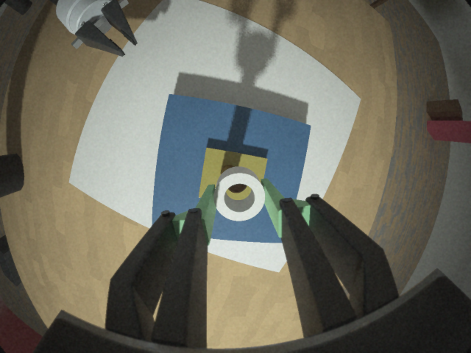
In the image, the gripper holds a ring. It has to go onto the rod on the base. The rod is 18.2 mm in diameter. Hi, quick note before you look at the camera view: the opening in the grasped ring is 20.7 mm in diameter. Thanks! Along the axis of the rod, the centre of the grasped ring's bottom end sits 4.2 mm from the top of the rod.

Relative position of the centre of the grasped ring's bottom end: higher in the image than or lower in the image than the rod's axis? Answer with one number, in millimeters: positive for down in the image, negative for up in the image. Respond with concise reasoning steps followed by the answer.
Leading end at (238, 188), rod at (237, 182)
Gap along the axis ≈ 4.2 mm
Pushed straight on, it lands at (237, 186)
Its miss has a component of 4.2 px down in the image
Scale that way ≈ 1.21 px/mm
Offset = 4.2 / 1.21 = 3.5 mm
Answer: 3.5
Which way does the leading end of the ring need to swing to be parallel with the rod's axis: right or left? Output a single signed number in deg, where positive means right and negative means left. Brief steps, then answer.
Leading end at (238, 188)
20 mm back along its center line: (239, 197)
If it were straight, that would be at (243, 194)
The difference has a component of 4.1 px left
At about 1.45 px/mm, that's 4.1 / 1.45 = 2.8 mm
Its tail end leans asin(2.8 / 20) = 8° that way, so its leading end points right
Answer: -8
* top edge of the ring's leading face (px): (238, 166)
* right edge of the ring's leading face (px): (260, 188)
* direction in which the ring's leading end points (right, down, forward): [-0.02, -0.25, 0.97]
